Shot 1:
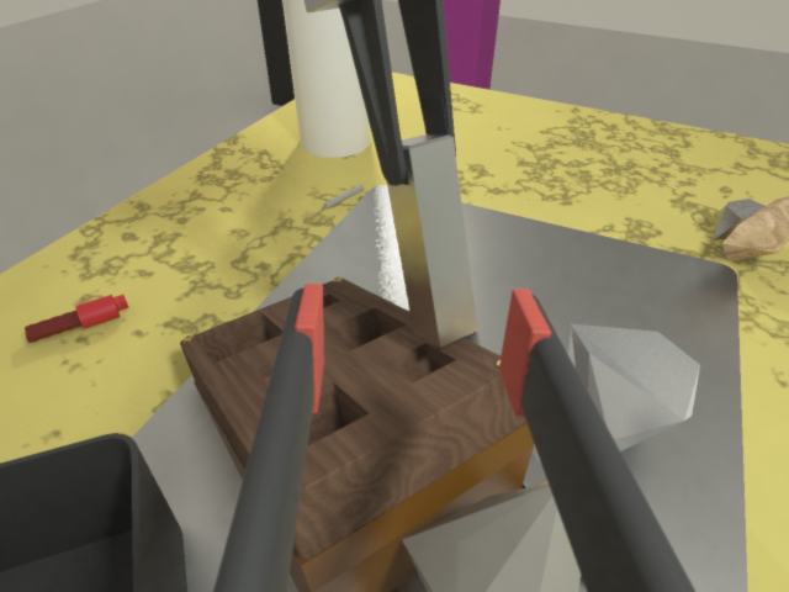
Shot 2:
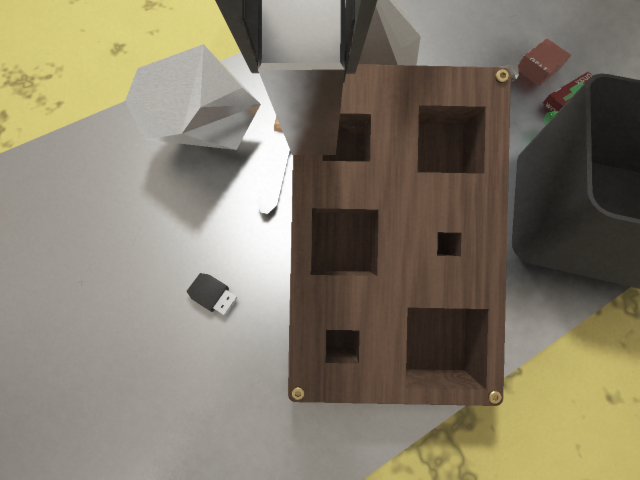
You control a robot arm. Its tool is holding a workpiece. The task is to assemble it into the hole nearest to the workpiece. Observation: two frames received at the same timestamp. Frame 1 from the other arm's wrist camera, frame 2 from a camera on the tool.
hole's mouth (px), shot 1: [419, 361]
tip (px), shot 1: [445, 333]
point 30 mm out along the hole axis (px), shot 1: [408, 305]
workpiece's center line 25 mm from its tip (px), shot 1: [438, 286]
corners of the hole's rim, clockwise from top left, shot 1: [383, 363], [425, 342], [456, 359], [412, 383]
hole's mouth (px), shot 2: [346, 137]
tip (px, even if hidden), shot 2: [313, 133]
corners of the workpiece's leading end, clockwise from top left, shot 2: [294, 114], [333, 114], [333, 153], [294, 153]
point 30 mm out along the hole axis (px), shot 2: [352, 117]
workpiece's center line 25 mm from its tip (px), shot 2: [311, 116]
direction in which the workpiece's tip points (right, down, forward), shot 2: [0.02, -0.01, 1.00]
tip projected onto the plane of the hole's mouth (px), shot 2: [314, 137]
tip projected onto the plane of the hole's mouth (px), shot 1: [447, 346]
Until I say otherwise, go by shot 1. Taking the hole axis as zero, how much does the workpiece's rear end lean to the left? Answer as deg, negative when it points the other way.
-1
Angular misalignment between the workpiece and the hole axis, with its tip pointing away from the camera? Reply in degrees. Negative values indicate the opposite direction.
-1
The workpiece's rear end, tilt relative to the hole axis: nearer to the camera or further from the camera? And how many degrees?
1° further
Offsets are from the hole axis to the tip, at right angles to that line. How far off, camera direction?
9 mm too far from the camera.
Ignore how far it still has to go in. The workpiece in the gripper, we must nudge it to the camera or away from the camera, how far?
To the camera, 9 mm.
